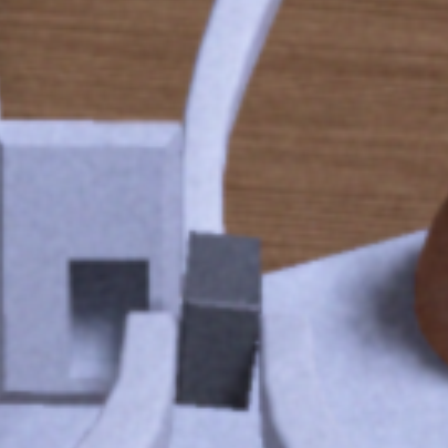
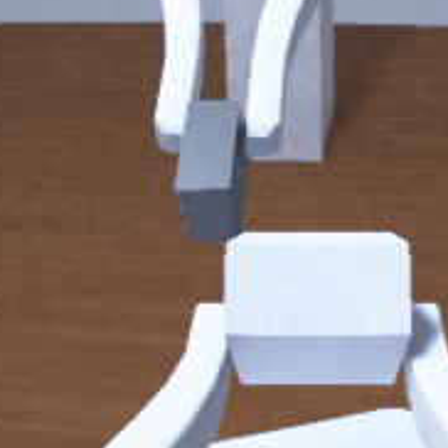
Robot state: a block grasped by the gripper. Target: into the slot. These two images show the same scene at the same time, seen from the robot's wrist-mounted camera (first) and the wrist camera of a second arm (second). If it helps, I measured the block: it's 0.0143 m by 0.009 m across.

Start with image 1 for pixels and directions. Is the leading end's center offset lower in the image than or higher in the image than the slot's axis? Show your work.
Leading end at (218, 283), slot at (108, 319)
Gap along the axis ≈ 8.2 mm
Pushed straight in, it lands at (216, 273)
Its miss has a component of 45.0 px toward the top of the picture
Scale that way ≈ 7.37 px/mm
Offset = 45.0 / 7.37 = 6.1 mm
So: Higher
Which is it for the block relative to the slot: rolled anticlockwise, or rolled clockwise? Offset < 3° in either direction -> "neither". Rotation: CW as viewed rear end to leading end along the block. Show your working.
Across its leading end, its midline runs from (188, 280) to (249, 286)
Matched to the slot, that would run from (188, 282) to (249, 283)
So it's rolled about 5° clockwise
So: Clockwise
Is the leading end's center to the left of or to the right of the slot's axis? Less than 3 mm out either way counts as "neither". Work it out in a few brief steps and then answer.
Leading end at (218, 283), slot at (108, 319)
Gap along the axis ≈ 8.2 mm
Pushed straight in, it lands at (216, 273)
Its miss has a component of 107.9 px to the right
Scale that way ≈ 7.43 px/mm
Offset = 107.9 / 7.43 = 14.5 mm
So: Right
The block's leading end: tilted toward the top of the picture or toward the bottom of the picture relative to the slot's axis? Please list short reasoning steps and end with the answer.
Leading end at (218, 283)
20 mm back along its center line: (217, 357)
If it were straight, that would be at (225, 310)
The difference has a component of 48.2 px toward the bottom of the picture
At about 8.49 px/mm, that's 48.2 / 8.49 = 5.7 mm
Its rear end leans asin(5.7 / 20) = 17° that way, so its leading end points toward the top of the picture
So: Up
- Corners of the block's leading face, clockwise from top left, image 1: (193, 233), (254, 239), (243, 331), (183, 325)
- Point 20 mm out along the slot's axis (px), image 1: (103, 349)
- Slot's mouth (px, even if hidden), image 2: (296, 276)
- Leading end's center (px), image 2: (208, 217)
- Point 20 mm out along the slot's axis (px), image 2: (297, 165)
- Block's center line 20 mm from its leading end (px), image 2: (220, 125)
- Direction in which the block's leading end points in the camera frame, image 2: [-0.04, 0.79, -0.61]
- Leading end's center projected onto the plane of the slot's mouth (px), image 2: (206, 265)
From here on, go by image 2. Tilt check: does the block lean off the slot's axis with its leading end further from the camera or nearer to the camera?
Nearer
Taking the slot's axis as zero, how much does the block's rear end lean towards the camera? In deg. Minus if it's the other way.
-16
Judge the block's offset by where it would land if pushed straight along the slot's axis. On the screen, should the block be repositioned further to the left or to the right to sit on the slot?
It should be repositioned further to the right.
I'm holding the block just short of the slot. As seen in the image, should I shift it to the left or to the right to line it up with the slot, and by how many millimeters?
To the right, 14.8 mm
